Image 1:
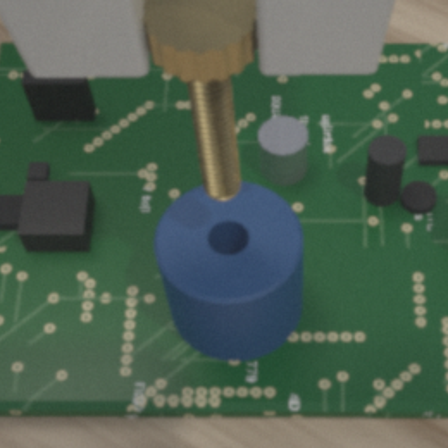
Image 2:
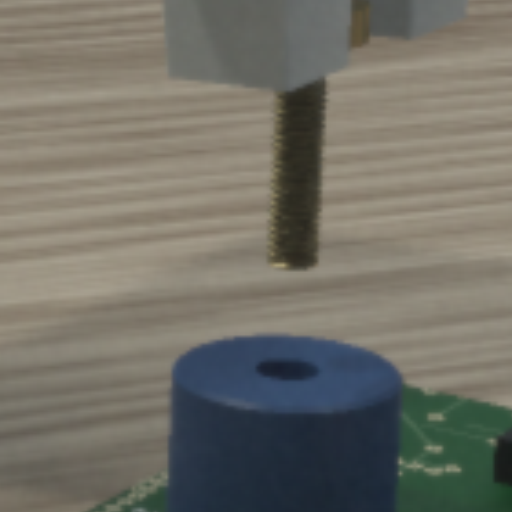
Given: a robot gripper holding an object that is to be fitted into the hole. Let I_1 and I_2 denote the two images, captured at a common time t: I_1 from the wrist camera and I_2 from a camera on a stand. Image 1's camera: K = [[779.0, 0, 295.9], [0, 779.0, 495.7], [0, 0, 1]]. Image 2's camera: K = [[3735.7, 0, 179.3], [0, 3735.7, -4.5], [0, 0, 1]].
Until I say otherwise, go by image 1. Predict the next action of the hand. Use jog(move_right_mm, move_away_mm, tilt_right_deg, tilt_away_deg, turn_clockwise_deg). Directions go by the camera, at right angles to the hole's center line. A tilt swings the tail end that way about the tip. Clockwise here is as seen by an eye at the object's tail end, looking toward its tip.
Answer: jog(0.0, 0.0, 0, 0, 0)
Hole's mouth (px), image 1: (228, 237)
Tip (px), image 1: (222, 186)
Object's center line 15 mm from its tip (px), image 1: (206, 63)
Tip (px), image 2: (292, 263)
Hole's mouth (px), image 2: (287, 369)
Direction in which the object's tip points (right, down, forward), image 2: [-0.04, 0.97, 0.22]
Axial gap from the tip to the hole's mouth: 8.3 mm
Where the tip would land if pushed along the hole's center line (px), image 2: (287, 369)
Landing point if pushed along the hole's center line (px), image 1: (228, 238)
